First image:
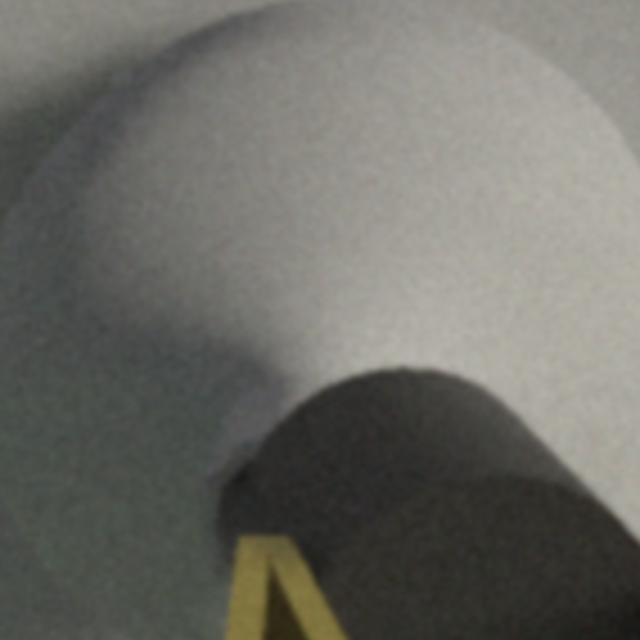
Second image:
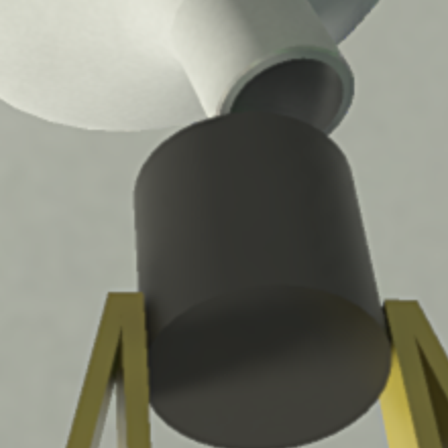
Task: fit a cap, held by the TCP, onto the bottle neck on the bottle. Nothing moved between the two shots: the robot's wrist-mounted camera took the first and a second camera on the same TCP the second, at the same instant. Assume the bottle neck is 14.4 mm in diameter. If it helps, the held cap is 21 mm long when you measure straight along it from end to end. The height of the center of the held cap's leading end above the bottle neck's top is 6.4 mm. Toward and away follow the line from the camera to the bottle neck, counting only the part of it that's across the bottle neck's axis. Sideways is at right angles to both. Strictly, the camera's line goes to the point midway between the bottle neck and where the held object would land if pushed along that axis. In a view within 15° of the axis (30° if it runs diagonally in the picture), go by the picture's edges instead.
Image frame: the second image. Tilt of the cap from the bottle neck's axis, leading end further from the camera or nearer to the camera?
Further
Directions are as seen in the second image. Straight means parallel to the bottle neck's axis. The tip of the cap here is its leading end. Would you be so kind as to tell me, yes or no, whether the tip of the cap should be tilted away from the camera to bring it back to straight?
No
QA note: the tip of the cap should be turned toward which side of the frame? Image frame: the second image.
Left
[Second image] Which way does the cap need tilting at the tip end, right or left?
Left
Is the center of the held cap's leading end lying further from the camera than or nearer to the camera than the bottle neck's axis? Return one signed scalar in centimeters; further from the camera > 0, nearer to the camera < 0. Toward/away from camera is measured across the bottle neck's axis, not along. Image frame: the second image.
+0.09
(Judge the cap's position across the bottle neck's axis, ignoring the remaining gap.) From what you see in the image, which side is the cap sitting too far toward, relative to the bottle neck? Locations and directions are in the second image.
The left
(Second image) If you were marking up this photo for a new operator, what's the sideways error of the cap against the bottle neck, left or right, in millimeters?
Left, 7.5 mm
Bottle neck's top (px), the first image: (298, 524)
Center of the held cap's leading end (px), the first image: (392, 510)
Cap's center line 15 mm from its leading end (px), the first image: (454, 601)
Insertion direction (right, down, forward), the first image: [0.28, -0.31, 0.91]
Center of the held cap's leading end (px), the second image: (243, 193)
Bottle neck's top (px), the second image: (286, 106)
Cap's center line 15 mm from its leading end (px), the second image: (259, 316)
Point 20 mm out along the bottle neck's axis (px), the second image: (370, 254)
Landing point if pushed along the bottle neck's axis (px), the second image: (221, 148)
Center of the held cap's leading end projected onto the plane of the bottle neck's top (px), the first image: (393, 477)
